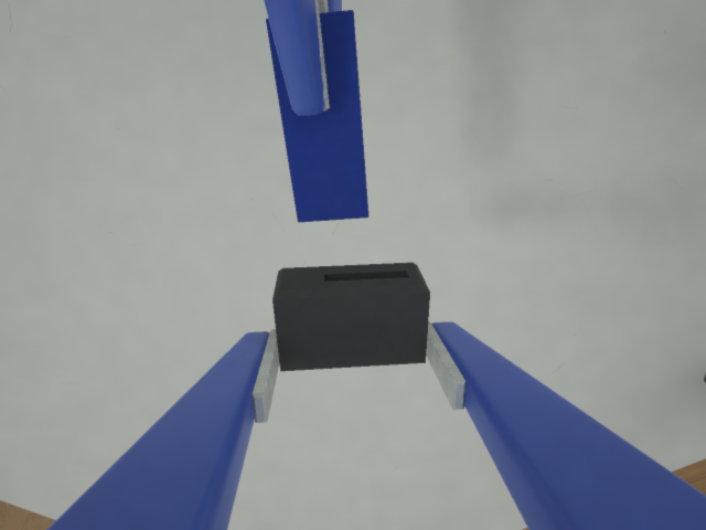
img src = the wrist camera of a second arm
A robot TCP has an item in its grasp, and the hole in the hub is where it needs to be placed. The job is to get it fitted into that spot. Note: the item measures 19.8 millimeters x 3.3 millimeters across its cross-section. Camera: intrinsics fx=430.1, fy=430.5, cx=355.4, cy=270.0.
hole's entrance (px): [366, 275]
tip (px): [333, 218]
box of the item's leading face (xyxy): [297, 213, 368, 222]
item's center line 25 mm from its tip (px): [322, 125]
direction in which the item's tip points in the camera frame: [0.08, 0.88, 0.46]
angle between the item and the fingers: 0°
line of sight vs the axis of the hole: 64°
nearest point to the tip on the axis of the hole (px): [366, 248]

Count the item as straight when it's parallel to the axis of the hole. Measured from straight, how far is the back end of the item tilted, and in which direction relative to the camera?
2°, toward the camera

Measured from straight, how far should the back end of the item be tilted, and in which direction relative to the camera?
2°, away from the camera

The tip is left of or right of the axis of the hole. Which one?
left

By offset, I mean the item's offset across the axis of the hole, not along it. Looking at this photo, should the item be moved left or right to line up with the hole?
It should be moved right.

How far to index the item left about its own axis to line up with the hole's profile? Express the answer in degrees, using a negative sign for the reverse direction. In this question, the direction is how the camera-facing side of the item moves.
-6

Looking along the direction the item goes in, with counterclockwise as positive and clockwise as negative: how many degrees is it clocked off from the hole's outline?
-6°

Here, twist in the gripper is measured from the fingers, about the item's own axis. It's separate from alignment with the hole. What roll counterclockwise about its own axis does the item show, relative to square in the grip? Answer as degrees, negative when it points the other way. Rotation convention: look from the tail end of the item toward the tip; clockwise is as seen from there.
12

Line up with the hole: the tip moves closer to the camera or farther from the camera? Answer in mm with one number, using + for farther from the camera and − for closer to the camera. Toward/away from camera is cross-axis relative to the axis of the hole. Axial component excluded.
-22.3

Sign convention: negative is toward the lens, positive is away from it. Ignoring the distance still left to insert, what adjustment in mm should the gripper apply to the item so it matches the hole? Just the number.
-22.3
